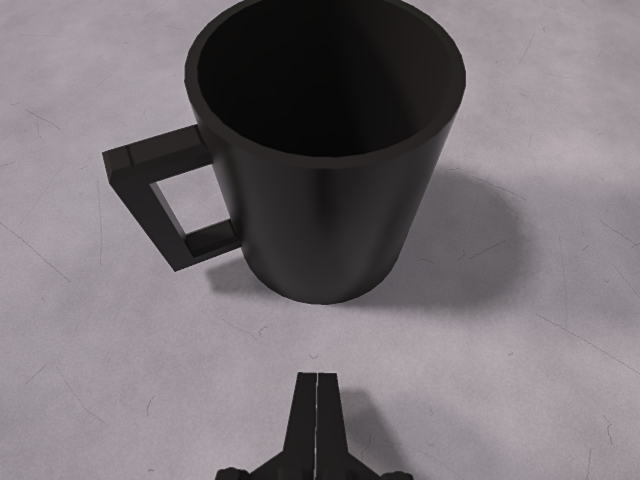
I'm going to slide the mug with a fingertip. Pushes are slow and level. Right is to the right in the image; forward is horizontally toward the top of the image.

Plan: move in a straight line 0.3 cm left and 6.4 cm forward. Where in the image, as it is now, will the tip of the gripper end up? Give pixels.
(309, 237)

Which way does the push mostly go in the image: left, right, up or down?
up

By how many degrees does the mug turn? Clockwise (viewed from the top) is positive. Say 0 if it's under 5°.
0

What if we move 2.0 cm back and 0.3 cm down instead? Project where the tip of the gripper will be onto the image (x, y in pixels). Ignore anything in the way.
(316, 460)

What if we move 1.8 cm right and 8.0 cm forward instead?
(357, 206)

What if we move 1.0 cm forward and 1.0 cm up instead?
(316, 360)

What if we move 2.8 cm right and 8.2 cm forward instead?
(379, 204)

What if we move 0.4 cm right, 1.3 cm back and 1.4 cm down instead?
(327, 438)
